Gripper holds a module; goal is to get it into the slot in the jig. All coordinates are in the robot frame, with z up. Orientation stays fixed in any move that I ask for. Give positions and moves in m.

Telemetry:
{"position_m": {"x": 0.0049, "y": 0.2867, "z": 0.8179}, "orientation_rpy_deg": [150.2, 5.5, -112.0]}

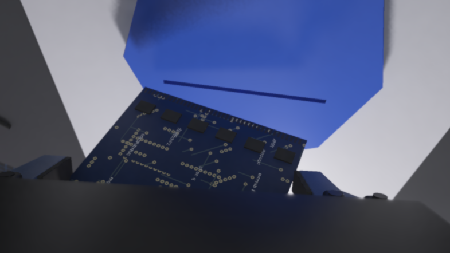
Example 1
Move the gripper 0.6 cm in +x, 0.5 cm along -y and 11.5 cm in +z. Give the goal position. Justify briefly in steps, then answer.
Now at {"x": 0.0049, "y": 0.2867, "z": 0.8179}
Move by {"x": 0.0060, "y": -0.0050, "z": 0.1150}
x: 0.0049 + 0.0060 = 0.0109
y: 0.2867 - 0.0050 = 0.2817
z: 0.8179 + 0.1150 = 0.9329
Final answer: {"x": 0.0109, "y": 0.2817, "z": 0.9329}
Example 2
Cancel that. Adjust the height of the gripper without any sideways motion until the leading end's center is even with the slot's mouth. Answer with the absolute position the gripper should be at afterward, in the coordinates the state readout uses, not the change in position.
{"x": 0.0049, "y": 0.2867, "z": 0.7983}
